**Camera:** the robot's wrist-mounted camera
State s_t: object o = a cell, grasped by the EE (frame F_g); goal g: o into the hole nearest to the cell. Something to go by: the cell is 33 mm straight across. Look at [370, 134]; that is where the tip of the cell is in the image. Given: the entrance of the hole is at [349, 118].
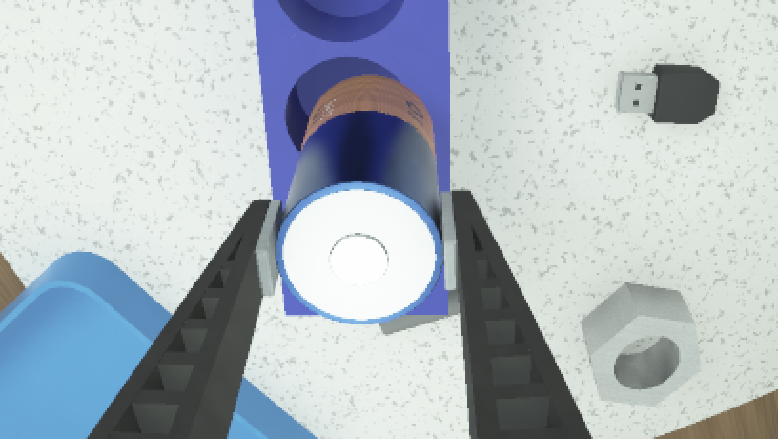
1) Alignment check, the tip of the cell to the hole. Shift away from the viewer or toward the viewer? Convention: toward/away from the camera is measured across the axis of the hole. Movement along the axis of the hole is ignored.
Toward

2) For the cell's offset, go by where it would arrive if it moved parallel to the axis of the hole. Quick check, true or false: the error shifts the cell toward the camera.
False
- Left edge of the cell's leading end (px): [308, 126]
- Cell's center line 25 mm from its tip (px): [366, 176]
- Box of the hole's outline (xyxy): [285, 57, 413, 175]
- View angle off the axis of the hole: 22°
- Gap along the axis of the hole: 0.2 mm
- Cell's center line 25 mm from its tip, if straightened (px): [366, 176]
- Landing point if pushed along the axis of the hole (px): [370, 134]
